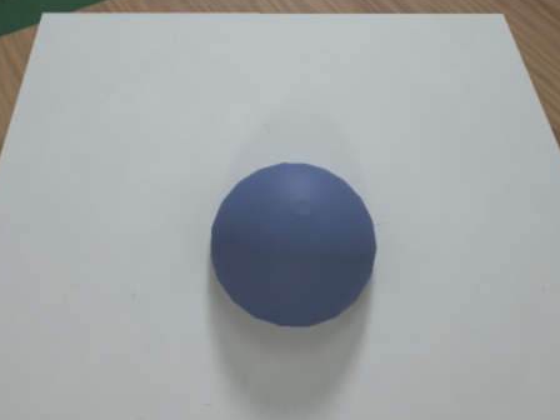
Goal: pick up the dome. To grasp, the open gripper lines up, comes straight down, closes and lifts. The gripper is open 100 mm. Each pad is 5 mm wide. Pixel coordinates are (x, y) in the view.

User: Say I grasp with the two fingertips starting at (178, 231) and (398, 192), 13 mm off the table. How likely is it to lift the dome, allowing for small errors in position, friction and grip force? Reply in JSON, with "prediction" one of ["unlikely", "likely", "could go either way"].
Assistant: {"prediction": "could go either way"}
